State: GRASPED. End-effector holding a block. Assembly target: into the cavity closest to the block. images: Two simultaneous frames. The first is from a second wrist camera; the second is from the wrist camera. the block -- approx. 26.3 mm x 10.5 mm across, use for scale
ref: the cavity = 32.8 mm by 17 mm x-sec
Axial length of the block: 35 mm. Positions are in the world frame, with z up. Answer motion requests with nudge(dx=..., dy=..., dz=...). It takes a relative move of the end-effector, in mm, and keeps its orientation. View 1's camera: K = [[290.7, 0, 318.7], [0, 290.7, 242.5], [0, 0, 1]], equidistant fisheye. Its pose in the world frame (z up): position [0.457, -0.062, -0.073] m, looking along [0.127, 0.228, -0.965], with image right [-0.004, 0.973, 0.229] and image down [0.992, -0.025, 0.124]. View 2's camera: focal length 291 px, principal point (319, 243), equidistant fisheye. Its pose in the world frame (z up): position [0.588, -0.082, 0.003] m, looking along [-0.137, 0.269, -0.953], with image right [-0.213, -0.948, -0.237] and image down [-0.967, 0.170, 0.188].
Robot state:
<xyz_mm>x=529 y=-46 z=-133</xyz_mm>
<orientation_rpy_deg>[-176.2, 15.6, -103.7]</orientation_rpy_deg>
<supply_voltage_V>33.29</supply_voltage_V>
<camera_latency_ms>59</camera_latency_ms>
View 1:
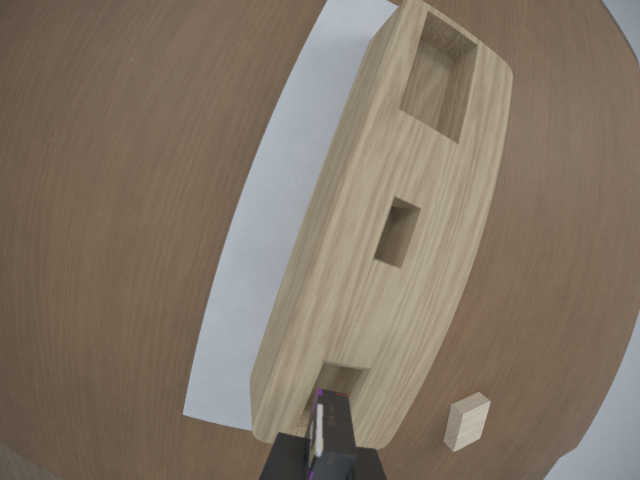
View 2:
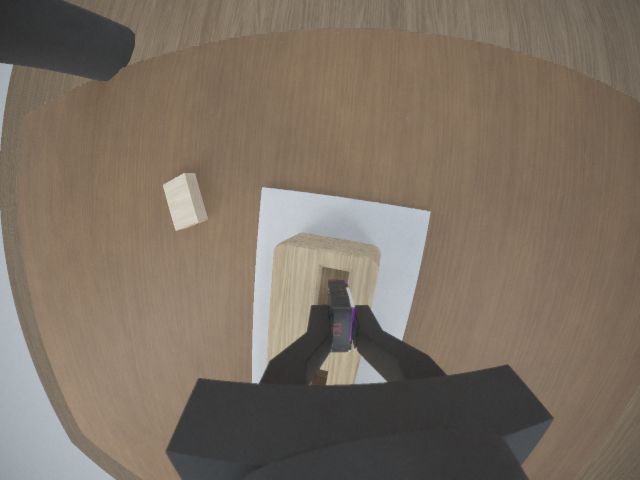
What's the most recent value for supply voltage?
33.29 V

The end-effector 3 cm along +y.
nudge(dx=0, dy=30, dz=0)
